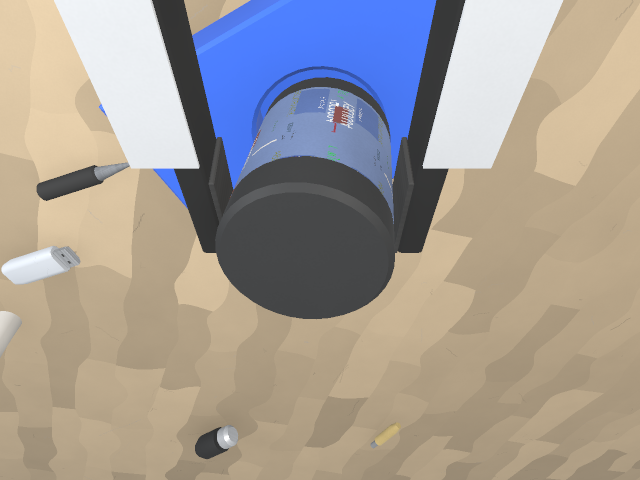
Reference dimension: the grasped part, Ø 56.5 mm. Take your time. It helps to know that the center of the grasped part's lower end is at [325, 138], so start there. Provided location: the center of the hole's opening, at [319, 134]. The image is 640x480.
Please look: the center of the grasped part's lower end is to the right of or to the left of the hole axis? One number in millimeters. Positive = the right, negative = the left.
3
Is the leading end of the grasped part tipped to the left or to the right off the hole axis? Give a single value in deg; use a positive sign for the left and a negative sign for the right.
-8
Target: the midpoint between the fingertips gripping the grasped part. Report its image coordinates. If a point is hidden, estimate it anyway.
[312, 230]
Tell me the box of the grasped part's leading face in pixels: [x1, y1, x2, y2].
[267, 80, 385, 188]
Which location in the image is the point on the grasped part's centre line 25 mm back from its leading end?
[320, 167]
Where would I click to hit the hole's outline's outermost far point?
[325, 186]
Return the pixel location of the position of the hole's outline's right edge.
[382, 126]
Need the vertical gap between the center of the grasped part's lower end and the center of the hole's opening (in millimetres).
6 mm
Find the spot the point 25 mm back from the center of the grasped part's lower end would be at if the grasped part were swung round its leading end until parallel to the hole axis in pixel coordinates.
[329, 168]
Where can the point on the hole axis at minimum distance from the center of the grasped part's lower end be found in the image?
[320, 140]
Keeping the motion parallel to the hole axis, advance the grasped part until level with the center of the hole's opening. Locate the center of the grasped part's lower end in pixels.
[325, 132]
